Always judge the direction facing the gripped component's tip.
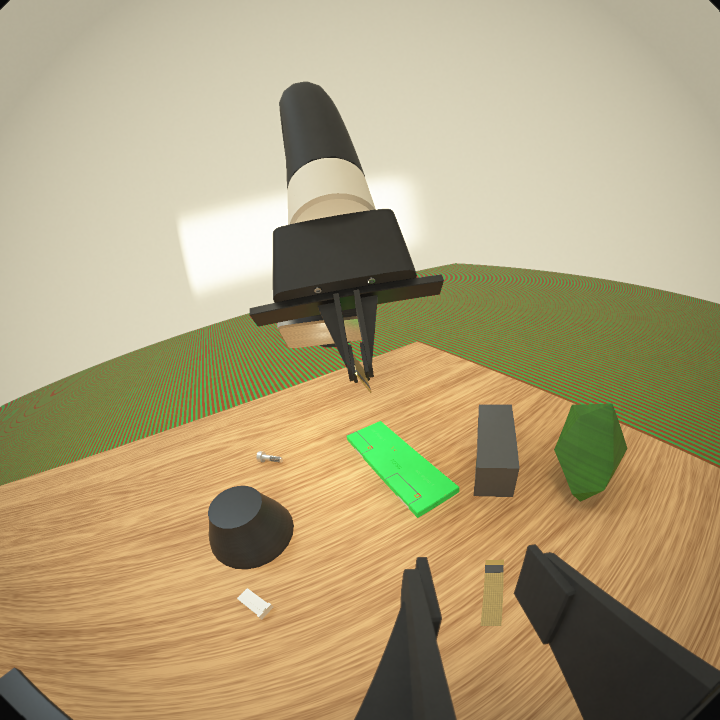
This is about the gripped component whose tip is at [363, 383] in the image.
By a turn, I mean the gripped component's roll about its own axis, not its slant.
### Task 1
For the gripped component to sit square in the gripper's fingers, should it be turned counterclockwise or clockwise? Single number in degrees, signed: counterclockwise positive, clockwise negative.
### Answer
-27.8

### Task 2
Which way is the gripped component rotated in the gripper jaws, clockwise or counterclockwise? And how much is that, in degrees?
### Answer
Counterclockwise, 27.8°

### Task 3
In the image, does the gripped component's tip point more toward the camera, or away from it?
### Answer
Toward
